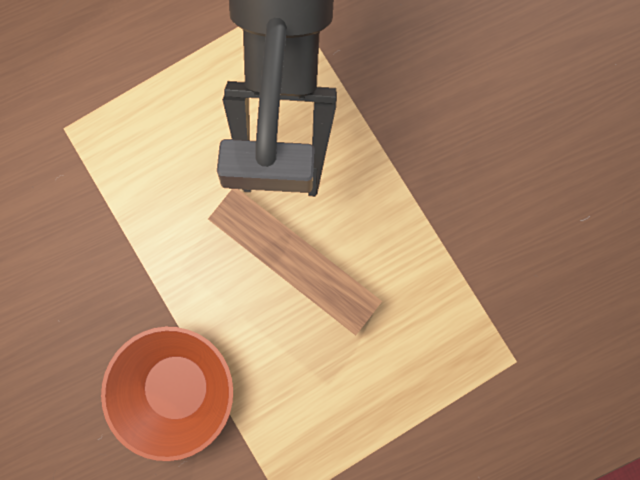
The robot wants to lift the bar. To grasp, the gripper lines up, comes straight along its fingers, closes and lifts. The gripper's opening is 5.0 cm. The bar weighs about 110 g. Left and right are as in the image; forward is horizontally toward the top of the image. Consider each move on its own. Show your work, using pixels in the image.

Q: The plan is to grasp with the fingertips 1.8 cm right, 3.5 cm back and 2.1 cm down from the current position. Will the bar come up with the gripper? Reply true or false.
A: Open fingertips: [273, 230] and [328, 234]
Their height above the table: 3.2 cm
Way in: clear.
Between the pads: nothing. They close 0.4 cm to the side of it.
Answer: false

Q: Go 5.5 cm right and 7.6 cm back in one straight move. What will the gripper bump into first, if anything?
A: Path of the gripper's tip: [280, 191] to [342, 277]
Height above the table: 5.4 cm to 5.4 cm
Nothing is in the way.
Answer: Nothing

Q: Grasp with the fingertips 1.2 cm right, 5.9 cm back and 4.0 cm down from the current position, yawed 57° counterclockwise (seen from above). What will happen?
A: Open fingertips: [278, 281] and [311, 239]
Their height above the table: 1.3 cm
Way in: clear.
The fingers overlap it by 2.3 cm from their tips.
Width at the pads: 3.9 cm
Once gripped, the pads press on it head-on.
Weight: about 110 g
Center of mass: [294, 260]
The pads can hold that.
Answer: It's held firmly, and lifts cleanly.

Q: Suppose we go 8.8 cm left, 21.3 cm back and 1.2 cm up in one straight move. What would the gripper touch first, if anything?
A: Path of the gripper's tip: [280, 191] to [171, 441]
Height above the table: 5.4 cm to 6.6 cm
Nothing is in the way.
Answer: Nothing

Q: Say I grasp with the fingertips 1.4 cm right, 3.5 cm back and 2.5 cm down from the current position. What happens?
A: Open fingertips: [270, 231] and [324, 235]
Their height above the table: 2.8 cm
Way in: a finger hits the bar at [264, 224].
Answer: A finger hits the bar on the way in.
